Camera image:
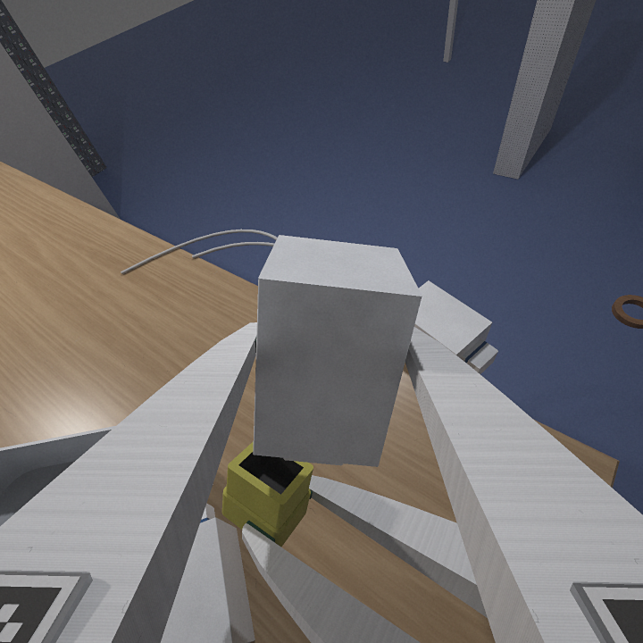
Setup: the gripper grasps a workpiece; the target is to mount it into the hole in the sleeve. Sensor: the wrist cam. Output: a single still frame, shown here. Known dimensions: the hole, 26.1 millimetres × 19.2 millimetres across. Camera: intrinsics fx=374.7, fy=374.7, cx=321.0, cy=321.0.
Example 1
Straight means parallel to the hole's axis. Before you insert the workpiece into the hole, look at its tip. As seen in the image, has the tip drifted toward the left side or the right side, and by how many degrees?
The right side, 3 degrees
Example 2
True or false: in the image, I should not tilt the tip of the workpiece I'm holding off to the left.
False
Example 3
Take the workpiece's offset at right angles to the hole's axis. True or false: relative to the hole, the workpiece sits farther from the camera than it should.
False
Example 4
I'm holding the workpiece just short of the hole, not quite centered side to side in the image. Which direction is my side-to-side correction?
Leftward.
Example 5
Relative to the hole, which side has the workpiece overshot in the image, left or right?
Right
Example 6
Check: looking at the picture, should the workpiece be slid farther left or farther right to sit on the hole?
Farther left
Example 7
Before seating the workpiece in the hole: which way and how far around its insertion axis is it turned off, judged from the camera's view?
counterclockwise 30°
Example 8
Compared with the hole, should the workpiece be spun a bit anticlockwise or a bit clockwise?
clockwise
